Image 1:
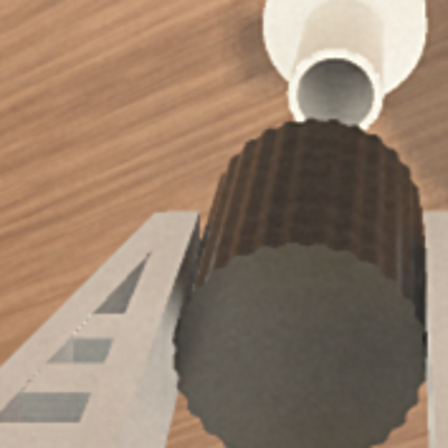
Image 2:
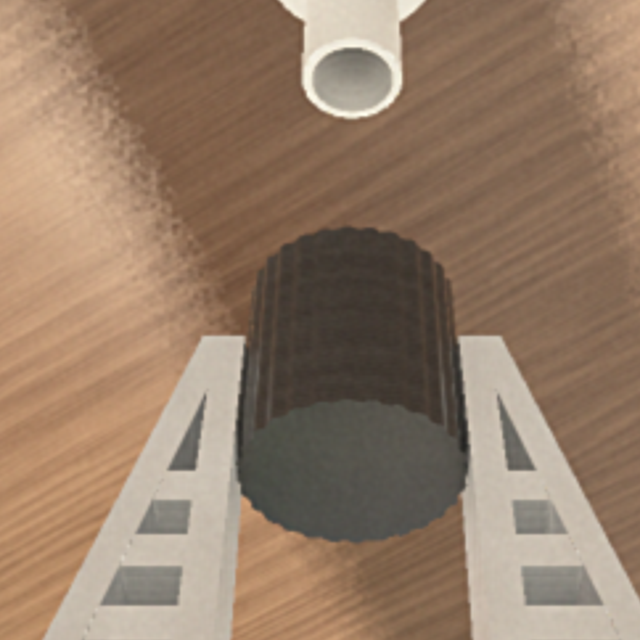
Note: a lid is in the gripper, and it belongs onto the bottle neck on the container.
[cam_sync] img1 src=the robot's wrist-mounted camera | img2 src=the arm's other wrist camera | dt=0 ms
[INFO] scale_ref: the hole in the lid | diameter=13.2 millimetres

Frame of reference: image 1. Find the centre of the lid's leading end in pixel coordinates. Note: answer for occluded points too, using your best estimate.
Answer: [317, 214]
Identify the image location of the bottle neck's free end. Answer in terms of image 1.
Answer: [335, 95]
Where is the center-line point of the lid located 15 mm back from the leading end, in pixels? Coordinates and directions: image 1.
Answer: [304, 319]
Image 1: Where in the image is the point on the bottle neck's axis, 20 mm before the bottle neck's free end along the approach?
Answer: [325, 171]
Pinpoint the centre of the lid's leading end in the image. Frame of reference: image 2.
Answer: [352, 301]
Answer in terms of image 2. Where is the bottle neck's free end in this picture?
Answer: [352, 80]
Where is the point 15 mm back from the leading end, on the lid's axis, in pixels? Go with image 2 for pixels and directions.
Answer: [352, 430]
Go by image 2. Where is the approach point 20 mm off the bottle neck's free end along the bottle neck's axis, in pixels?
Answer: [352, 205]
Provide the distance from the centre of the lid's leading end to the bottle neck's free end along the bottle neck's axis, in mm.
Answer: 31.4 mm
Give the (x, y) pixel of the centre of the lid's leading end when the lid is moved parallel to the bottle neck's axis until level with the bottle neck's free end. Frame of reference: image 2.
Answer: [351, 90]
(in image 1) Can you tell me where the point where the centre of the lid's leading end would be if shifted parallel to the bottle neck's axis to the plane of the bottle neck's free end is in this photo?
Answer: [335, 83]
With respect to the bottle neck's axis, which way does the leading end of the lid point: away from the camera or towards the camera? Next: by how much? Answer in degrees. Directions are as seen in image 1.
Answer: towards, 3.1°
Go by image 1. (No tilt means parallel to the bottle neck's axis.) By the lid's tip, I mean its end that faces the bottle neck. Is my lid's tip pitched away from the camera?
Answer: No.
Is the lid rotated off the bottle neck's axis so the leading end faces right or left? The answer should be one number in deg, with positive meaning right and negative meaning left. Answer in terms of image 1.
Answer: -0.5
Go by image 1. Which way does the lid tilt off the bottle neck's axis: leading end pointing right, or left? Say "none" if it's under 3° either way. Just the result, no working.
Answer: none
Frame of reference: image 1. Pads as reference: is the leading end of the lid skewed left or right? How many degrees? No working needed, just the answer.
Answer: 0.0°
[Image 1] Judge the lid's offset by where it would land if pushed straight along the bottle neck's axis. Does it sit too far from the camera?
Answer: No.
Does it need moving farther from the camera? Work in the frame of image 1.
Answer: Yes.
